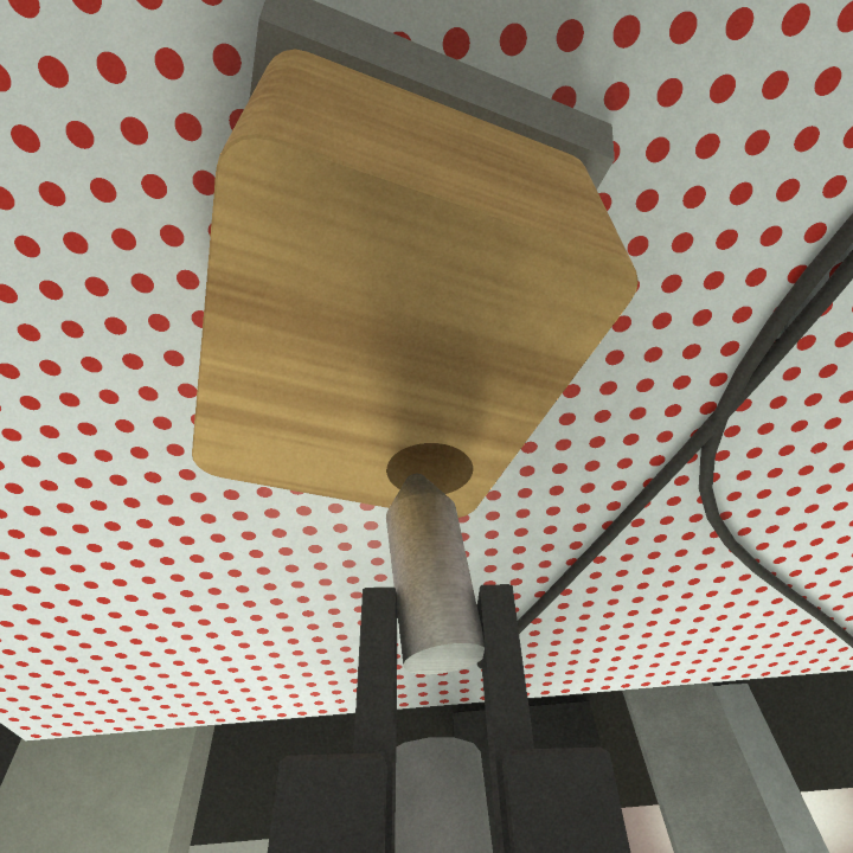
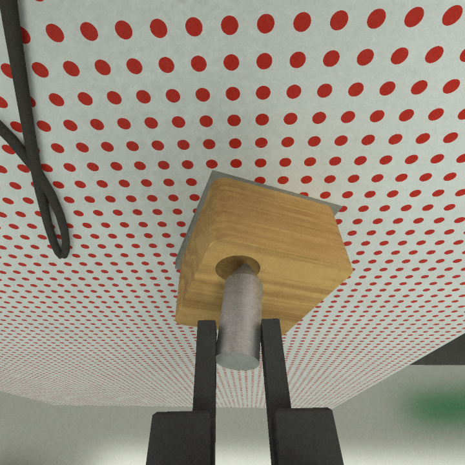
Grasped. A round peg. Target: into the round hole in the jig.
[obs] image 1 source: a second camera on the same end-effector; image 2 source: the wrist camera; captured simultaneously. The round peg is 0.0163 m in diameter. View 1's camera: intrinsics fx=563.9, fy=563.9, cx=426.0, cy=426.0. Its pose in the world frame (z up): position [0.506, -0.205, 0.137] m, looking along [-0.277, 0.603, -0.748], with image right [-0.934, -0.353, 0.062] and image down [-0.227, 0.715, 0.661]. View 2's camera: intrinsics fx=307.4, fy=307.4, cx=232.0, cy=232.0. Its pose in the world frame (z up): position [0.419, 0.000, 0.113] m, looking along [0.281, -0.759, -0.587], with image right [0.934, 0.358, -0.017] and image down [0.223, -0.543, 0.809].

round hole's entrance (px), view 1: (429, 471)
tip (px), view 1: (415, 479)
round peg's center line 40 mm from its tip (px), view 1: (442, 643)
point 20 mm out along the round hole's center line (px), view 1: (432, 544)
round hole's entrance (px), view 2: (237, 269)
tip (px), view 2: (245, 266)
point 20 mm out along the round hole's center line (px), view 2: (239, 308)
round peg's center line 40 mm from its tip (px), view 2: (237, 353)
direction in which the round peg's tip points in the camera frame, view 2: [0.10, -0.72, 0.69]
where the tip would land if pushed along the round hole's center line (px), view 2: (245, 265)
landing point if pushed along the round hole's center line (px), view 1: (415, 477)
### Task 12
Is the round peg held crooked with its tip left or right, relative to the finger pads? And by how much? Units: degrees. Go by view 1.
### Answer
left, 7.2°
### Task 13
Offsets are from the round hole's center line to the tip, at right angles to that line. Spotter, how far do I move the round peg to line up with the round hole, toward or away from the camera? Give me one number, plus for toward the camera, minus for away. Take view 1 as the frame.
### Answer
+2.4 mm
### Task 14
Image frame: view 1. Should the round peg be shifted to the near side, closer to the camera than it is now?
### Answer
Yes
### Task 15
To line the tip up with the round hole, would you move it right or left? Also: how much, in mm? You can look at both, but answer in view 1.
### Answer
right, 3.5 mm
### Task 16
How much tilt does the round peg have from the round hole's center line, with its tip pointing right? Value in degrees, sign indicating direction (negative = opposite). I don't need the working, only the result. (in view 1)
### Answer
-7.2
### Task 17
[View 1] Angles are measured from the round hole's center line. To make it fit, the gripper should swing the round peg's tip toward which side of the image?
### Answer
Right
